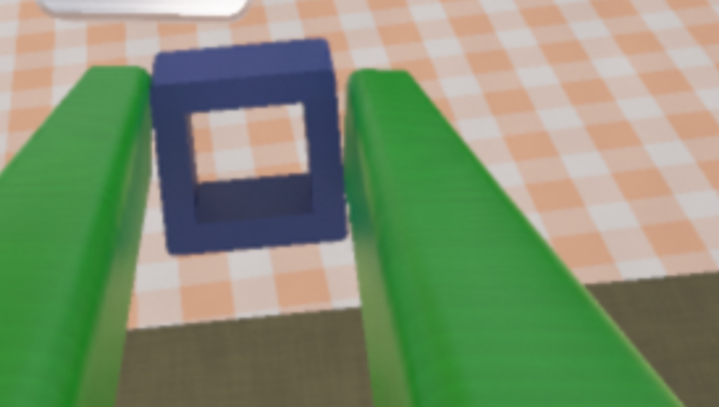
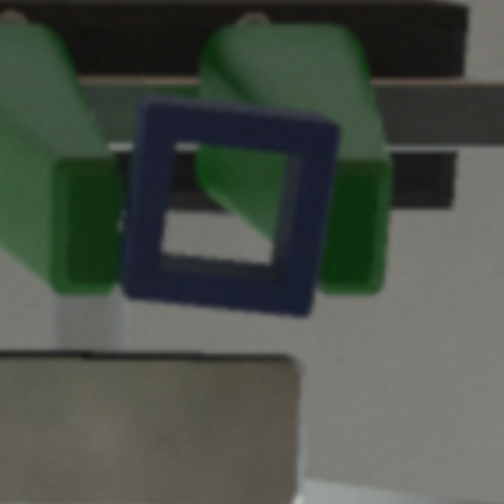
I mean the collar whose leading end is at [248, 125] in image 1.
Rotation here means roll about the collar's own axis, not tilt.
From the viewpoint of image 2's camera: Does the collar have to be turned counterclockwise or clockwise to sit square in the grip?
Counterclockwise
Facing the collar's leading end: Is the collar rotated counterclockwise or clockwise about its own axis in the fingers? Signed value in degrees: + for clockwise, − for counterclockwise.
6
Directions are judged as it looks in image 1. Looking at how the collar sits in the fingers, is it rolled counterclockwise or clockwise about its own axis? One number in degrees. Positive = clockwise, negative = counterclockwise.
-6
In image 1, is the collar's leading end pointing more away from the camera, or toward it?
Away
